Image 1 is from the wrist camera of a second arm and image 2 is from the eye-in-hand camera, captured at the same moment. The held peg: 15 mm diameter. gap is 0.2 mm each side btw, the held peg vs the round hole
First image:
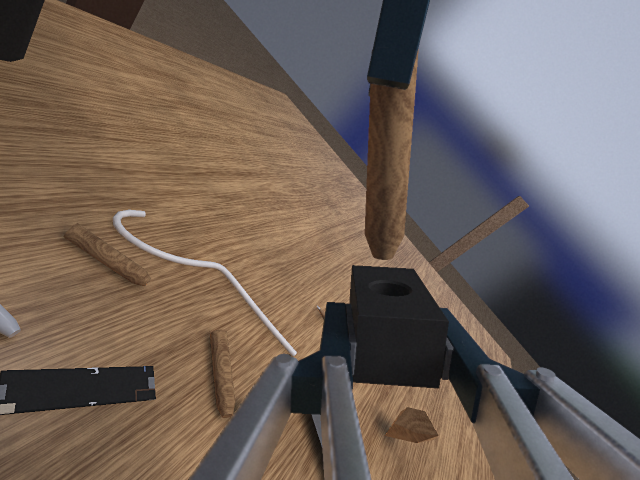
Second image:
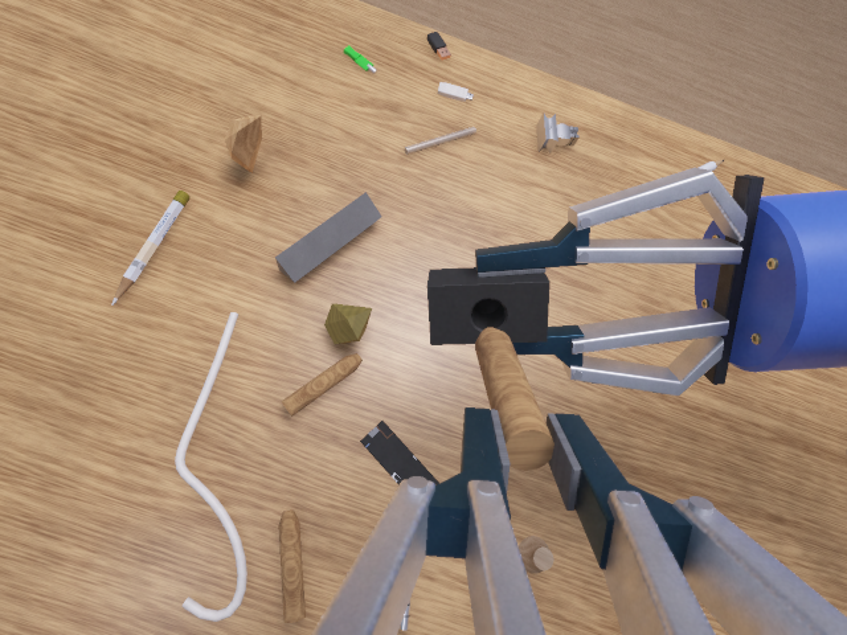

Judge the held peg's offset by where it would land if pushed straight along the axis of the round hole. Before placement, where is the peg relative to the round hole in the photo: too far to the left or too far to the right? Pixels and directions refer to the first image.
It's too far to the left.
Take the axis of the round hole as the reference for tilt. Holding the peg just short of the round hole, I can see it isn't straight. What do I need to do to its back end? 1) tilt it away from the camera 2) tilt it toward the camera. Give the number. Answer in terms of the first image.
1
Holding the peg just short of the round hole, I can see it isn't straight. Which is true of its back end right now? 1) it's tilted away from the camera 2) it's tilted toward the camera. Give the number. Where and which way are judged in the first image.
2
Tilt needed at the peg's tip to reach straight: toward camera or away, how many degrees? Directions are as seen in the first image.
Toward, 5°
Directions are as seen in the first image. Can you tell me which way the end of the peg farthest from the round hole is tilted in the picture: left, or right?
Left
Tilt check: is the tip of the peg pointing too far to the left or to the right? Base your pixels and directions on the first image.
right
